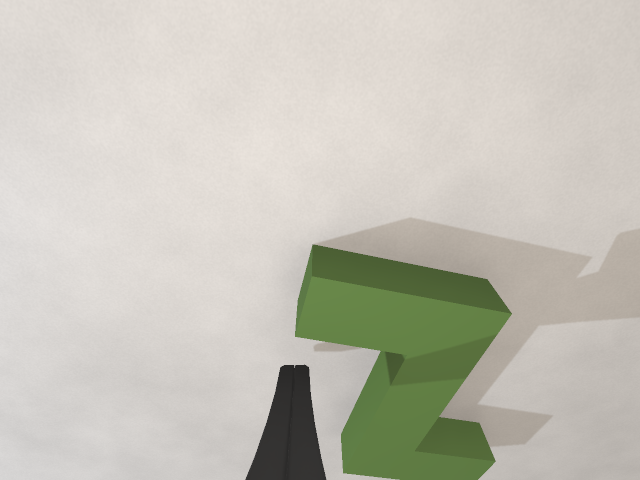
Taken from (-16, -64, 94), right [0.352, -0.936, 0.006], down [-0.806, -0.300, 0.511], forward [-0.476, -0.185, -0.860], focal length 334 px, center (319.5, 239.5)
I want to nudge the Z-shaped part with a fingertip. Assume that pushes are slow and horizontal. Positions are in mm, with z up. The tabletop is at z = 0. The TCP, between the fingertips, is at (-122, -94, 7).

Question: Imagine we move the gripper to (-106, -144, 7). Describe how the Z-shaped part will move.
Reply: It slides, and turns clockwise by about 15° (seen from above).

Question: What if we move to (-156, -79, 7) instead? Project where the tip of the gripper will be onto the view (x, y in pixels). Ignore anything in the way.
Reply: (237, 408)

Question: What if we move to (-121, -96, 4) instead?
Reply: (301, 360)

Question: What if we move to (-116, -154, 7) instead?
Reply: (437, 392)
